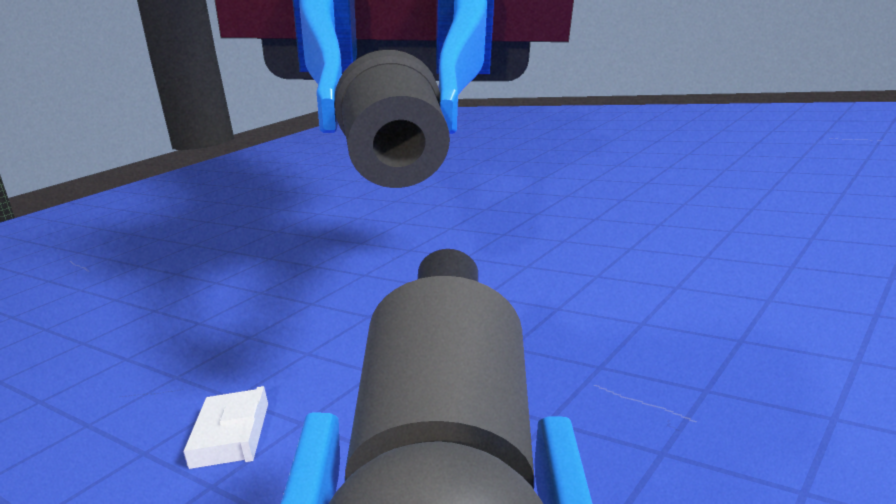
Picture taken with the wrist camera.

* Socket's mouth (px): [399, 143]
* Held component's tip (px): [448, 271]
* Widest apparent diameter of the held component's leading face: 57 px
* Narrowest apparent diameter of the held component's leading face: 45 px
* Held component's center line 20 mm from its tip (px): [444, 350]
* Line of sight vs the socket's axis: 29°
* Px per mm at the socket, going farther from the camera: 4.0
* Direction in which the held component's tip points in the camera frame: [0.03, -0.59, 0.81]
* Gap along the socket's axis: 43.6 mm
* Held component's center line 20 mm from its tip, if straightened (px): [472, 349]
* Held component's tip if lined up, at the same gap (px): [432, 260]
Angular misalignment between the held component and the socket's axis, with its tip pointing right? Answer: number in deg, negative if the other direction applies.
12
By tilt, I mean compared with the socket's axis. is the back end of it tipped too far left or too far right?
left
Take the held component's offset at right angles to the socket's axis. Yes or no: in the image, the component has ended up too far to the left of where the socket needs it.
No
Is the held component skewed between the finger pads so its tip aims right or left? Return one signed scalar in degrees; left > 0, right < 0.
-1
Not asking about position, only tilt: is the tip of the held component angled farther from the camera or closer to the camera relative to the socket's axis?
Farther
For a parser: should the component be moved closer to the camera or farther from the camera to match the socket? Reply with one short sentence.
It should be moved closer to the camera.
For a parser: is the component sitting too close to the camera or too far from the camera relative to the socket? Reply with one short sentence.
It is too far from the camera.
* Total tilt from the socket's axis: 12°
